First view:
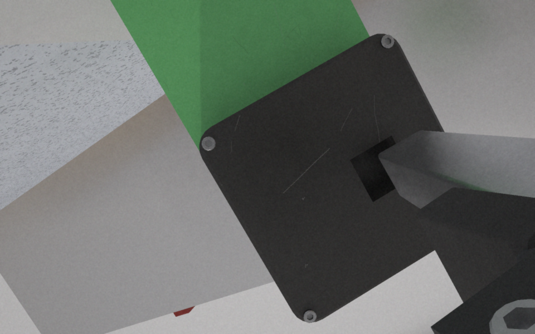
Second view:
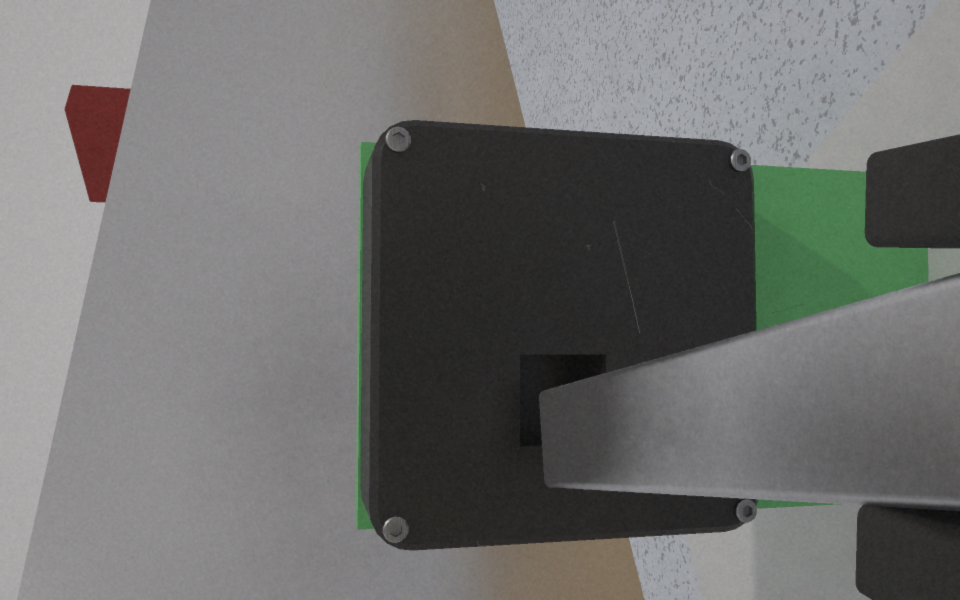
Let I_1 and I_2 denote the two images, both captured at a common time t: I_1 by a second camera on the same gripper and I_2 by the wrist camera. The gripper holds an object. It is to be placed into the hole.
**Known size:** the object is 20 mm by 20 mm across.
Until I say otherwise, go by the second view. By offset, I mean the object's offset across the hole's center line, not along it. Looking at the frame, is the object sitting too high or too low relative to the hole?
Too low
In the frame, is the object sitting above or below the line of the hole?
Below
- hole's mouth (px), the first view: (382, 168)
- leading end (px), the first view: (411, 163)
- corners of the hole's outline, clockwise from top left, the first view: (349, 160), (391, 135), (413, 177), (372, 202)
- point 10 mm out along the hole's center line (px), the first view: (391, 170)
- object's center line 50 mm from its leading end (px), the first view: (463, 181)
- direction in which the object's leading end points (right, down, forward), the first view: [0.04, -0.11, 0.99]
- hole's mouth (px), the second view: (563, 399)
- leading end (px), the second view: (586, 436)
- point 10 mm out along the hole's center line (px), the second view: (578, 403)
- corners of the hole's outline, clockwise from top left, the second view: (520, 354), (605, 354), (606, 444), (520, 446)
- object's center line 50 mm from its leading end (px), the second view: (714, 423)
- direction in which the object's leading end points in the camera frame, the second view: [-0.26, 0.20, 0.94]
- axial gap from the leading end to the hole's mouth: 15.4 mm
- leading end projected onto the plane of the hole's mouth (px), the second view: (562, 428)
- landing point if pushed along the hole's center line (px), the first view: (395, 161)
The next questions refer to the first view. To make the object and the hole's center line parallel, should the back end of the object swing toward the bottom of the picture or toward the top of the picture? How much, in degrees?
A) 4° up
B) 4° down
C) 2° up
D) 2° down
A
